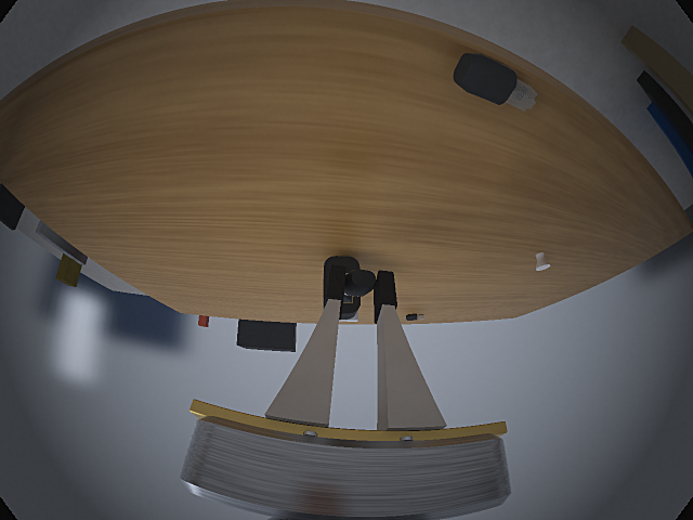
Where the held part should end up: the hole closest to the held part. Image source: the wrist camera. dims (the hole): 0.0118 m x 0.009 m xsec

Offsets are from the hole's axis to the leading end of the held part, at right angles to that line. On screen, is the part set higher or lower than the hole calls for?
lower
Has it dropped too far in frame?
Yes
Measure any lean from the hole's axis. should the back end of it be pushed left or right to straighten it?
left
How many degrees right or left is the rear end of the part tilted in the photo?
7.2° right.
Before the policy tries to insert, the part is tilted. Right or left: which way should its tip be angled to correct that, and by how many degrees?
Right, 7.2 degrees
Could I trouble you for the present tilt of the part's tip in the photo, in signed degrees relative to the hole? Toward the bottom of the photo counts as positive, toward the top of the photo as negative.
-4.9°
